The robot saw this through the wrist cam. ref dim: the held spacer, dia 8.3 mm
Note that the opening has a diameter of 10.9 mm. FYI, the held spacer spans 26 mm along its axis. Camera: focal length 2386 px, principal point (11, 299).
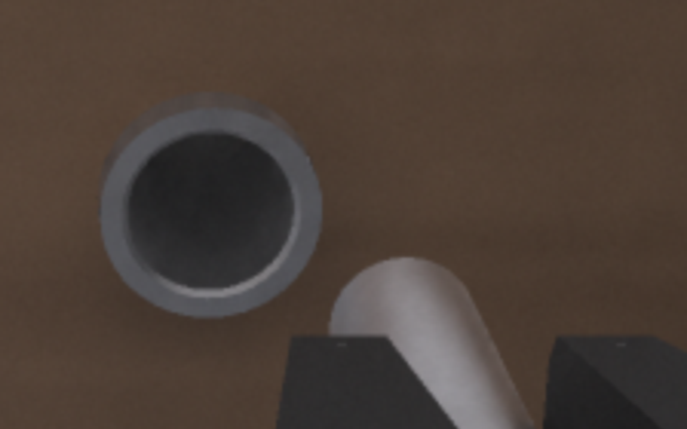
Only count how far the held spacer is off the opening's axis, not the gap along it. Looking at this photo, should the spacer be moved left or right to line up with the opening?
It should be moved left.
